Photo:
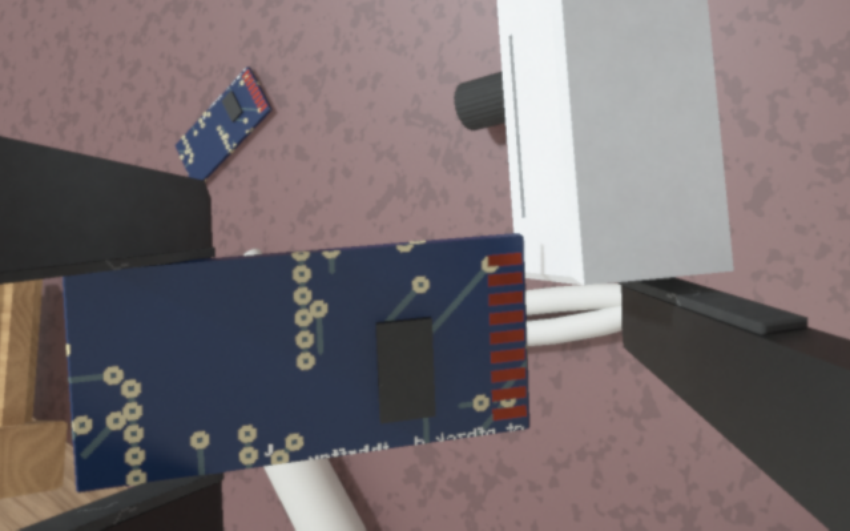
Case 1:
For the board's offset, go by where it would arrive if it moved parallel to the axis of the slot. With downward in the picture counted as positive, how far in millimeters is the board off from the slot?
+22.1 mm
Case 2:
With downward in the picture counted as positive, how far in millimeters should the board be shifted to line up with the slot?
-22.1 mm
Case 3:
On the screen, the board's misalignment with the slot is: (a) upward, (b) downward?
(b) downward
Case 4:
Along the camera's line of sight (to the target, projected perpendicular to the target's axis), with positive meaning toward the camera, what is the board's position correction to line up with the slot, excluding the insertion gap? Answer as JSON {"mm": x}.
{"mm": -6.5}
